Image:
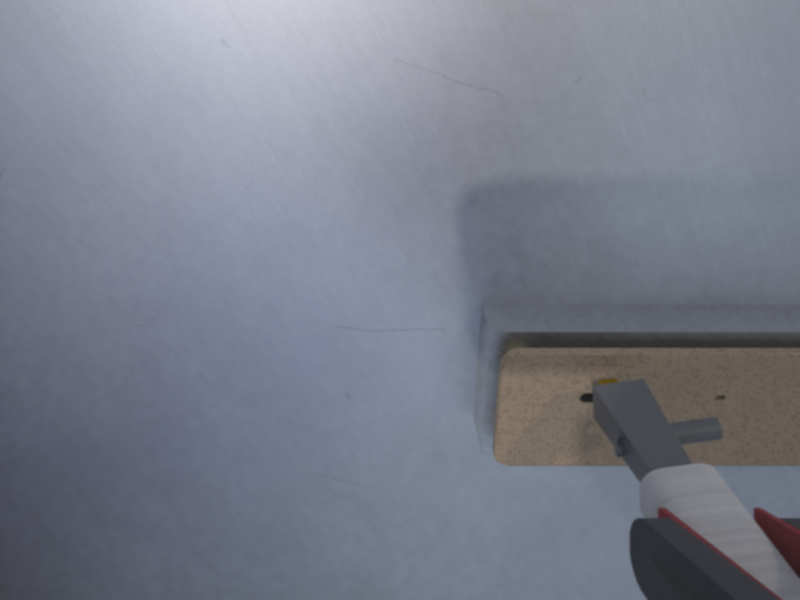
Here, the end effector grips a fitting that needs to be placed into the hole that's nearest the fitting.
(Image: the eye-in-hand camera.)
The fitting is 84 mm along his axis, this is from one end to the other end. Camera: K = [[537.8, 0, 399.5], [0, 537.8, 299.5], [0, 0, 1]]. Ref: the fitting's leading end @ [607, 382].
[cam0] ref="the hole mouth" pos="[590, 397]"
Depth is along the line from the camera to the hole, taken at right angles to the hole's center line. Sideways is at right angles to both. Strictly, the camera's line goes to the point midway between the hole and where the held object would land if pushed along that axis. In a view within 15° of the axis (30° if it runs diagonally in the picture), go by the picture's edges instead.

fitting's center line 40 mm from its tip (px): [688, 508]
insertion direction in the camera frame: [0.00, -0.41, 0.91]
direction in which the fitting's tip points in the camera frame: [0.00, -0.41, 0.91]
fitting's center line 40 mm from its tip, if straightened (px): [688, 508]
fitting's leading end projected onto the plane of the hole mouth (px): [604, 377]
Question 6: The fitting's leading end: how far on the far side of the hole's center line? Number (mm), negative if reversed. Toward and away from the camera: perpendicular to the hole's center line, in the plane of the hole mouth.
-3.7
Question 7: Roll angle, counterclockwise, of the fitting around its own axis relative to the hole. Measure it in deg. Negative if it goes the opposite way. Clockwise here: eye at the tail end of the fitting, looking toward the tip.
9.8
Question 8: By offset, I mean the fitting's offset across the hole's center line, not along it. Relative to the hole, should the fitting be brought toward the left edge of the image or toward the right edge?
It should be brought toward the left edge.
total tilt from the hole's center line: 0.0°
